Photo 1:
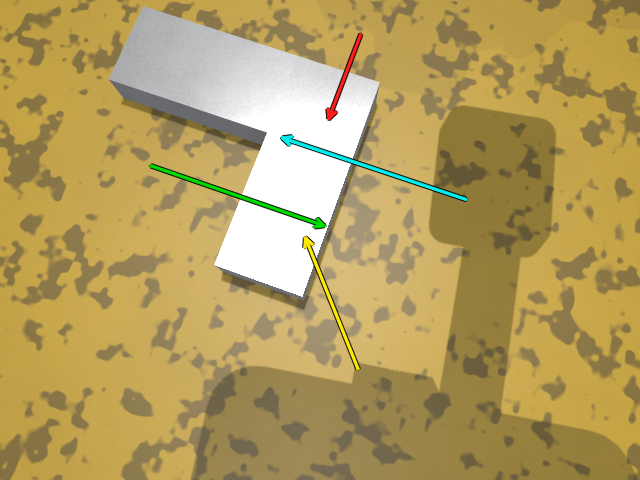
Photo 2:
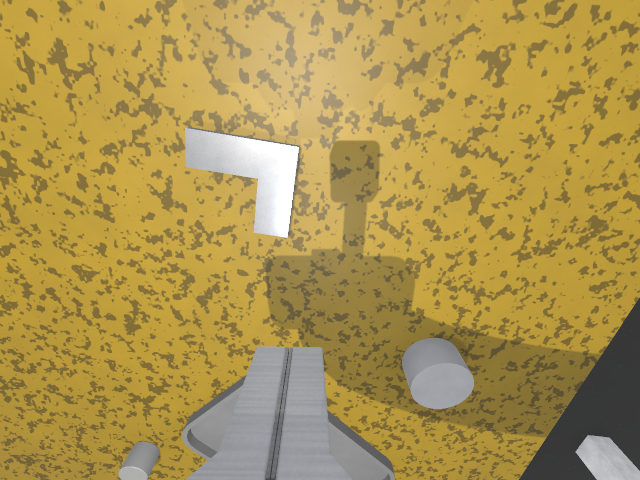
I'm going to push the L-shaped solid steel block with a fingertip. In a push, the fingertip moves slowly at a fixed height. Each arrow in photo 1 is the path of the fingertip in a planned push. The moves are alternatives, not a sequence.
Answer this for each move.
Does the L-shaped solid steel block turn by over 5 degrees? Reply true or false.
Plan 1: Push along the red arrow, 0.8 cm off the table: true
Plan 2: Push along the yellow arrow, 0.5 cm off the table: true
